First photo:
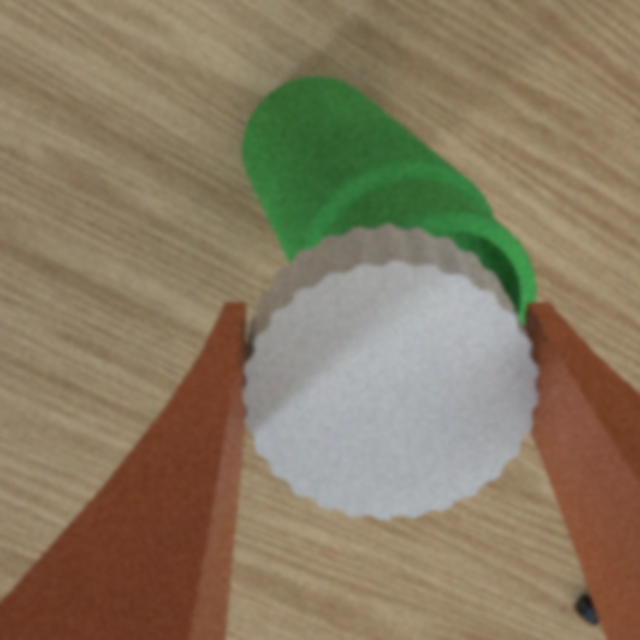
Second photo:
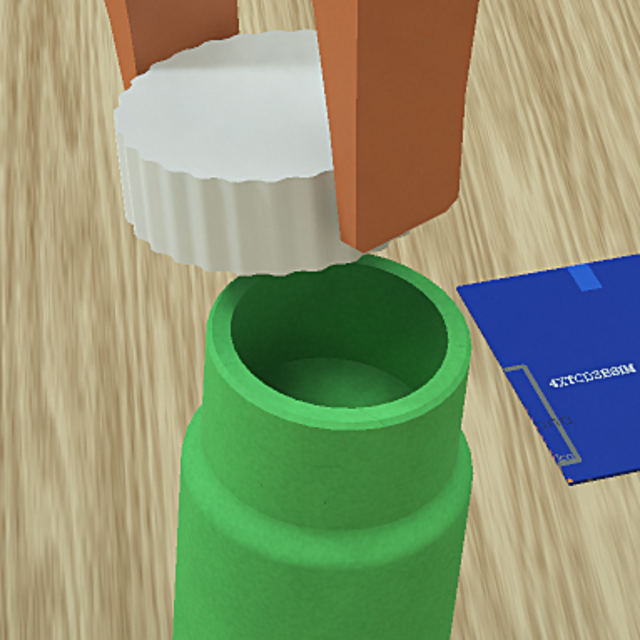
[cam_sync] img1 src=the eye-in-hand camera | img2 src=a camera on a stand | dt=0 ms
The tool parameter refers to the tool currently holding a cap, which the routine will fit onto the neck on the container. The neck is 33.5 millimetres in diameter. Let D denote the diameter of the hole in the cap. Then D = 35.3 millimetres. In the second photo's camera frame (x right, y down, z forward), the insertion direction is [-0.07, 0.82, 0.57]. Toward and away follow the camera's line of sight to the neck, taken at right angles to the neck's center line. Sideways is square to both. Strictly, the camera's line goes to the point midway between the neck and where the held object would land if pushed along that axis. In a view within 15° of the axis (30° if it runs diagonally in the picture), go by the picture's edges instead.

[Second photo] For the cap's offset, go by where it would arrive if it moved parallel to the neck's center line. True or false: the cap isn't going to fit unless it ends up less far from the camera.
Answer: True
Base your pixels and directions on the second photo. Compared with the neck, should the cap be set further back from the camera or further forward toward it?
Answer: Further forward
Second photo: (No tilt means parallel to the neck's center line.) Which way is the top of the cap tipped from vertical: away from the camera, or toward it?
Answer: away
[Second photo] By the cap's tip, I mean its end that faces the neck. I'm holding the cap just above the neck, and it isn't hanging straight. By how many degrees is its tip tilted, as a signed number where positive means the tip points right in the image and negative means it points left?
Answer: 8°
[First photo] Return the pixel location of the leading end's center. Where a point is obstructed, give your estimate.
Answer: (382,350)
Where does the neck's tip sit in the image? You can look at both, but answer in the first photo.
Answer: (442,309)
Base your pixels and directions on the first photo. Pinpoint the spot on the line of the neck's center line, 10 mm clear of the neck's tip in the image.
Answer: (464,337)
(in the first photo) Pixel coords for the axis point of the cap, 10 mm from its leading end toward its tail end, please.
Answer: (388,386)
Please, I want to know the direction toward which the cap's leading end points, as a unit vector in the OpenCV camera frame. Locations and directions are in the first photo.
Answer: [0.00, -0.33, 0.94]
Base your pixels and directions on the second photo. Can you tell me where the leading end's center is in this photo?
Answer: (281,191)
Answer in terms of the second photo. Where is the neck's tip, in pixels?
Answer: (339,332)
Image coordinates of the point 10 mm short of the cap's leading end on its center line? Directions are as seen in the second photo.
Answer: (274,121)
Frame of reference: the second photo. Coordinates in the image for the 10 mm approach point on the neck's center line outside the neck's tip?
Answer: (345,271)
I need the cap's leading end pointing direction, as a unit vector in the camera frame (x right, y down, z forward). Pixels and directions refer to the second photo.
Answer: [0.07, 0.89, 0.45]
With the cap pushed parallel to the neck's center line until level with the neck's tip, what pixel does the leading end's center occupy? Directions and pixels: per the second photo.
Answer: (275,270)
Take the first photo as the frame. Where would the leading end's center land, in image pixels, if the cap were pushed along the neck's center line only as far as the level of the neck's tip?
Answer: (359,312)
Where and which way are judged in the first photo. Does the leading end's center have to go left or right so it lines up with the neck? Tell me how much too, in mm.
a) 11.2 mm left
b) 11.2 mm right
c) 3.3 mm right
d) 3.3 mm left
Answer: b
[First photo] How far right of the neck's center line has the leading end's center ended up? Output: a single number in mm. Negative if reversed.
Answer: -11.2
